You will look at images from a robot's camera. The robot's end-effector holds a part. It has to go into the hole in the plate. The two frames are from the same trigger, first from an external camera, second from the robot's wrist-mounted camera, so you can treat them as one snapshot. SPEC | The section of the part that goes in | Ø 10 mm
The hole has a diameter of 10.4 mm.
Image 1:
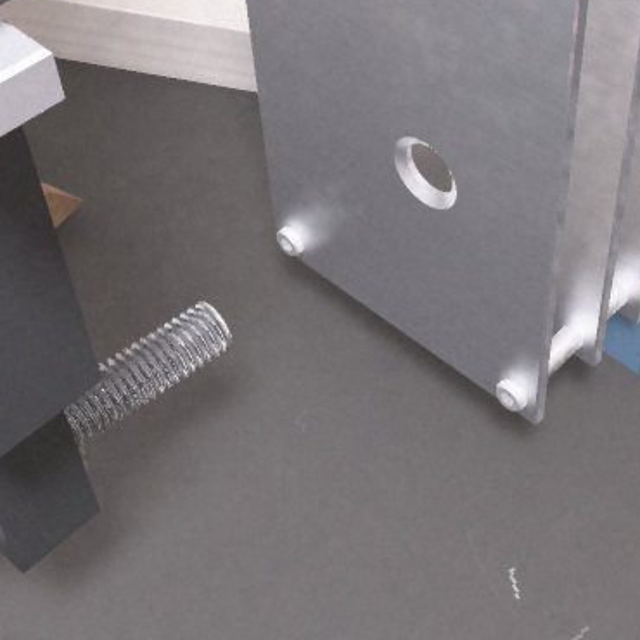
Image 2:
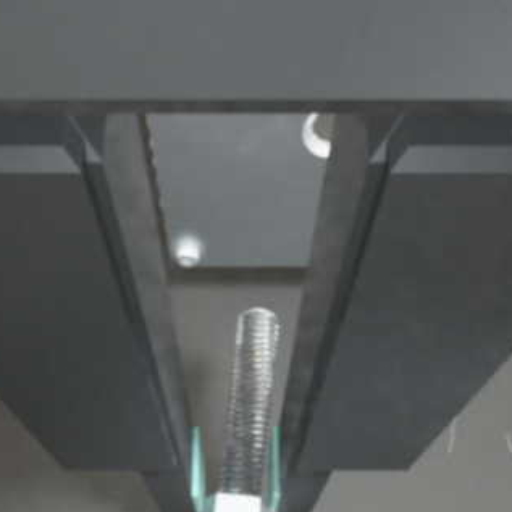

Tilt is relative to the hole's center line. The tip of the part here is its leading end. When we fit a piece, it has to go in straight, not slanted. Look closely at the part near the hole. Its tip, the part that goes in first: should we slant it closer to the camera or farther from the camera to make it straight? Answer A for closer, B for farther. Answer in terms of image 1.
B
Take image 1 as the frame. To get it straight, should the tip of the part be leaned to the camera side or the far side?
Lean it 4° to the far side.
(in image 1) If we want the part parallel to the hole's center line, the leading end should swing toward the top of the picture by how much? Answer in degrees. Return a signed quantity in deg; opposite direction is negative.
+5
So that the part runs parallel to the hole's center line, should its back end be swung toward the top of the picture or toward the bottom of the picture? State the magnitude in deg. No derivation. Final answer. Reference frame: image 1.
5 deg down
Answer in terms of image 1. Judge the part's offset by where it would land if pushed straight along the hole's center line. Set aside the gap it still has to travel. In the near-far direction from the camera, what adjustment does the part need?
Move it nearer the camera.
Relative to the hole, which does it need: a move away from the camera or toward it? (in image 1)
toward
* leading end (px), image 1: (216, 324)
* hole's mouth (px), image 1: (424, 173)
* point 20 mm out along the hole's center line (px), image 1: (341, 238)
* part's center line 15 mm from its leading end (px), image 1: (142, 371)
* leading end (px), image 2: (258, 319)
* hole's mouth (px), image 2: (334, 131)
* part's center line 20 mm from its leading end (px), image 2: (250, 393)
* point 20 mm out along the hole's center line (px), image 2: (339, 202)
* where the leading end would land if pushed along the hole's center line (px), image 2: (257, 202)
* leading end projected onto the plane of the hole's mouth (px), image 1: (358, 214)
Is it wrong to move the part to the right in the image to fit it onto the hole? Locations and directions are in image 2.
No
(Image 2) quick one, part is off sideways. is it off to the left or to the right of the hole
to the left
